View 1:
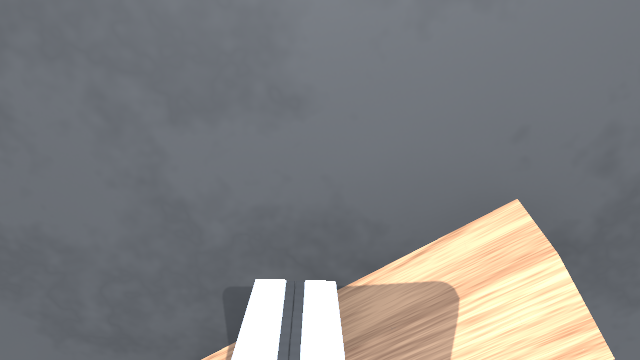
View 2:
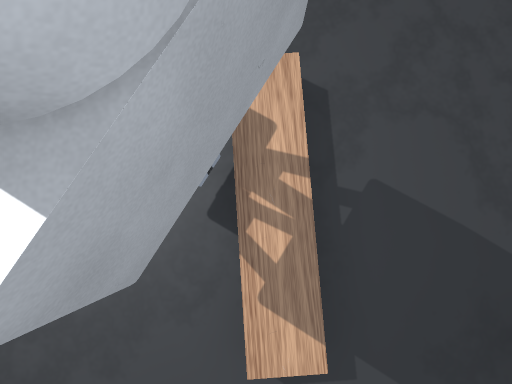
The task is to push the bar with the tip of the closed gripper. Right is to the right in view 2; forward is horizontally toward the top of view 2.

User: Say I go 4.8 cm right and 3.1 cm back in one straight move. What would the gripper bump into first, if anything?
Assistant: The bar
